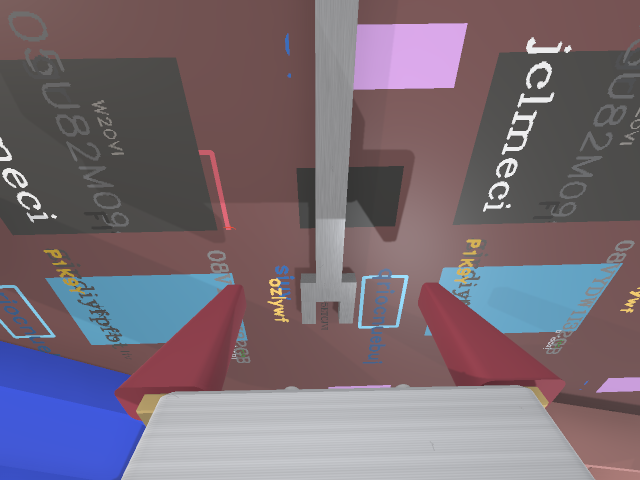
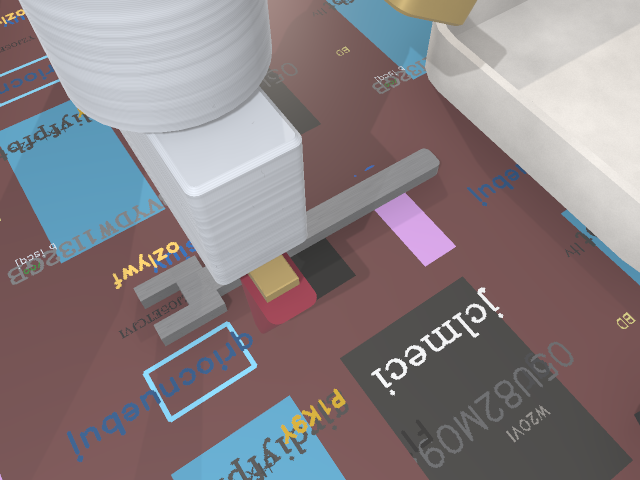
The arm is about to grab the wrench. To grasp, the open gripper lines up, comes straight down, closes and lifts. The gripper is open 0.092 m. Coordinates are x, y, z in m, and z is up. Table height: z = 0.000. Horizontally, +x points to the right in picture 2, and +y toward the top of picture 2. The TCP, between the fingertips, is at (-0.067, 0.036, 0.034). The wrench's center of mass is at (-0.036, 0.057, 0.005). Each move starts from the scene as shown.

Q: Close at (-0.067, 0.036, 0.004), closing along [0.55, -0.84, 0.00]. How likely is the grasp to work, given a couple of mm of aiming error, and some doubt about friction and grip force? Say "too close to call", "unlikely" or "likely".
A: likely

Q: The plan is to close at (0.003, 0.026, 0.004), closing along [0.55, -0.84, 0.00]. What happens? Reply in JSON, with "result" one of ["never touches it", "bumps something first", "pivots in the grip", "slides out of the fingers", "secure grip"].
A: {"result": "bumps something first"}

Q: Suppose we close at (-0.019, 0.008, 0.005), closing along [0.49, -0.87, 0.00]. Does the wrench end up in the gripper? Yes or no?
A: No

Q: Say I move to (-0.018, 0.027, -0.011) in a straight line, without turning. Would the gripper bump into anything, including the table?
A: Yes.

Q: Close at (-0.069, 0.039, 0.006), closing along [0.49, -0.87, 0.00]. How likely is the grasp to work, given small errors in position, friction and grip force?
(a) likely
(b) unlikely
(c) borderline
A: a
